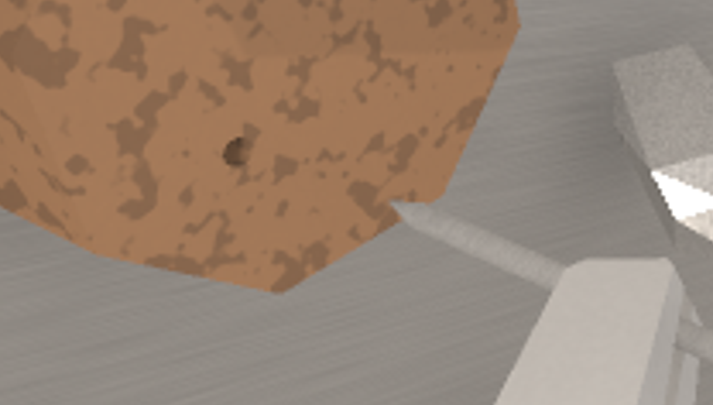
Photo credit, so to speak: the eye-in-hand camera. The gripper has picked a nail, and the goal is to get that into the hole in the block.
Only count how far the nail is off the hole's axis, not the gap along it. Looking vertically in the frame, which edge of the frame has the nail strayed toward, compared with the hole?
The top edge
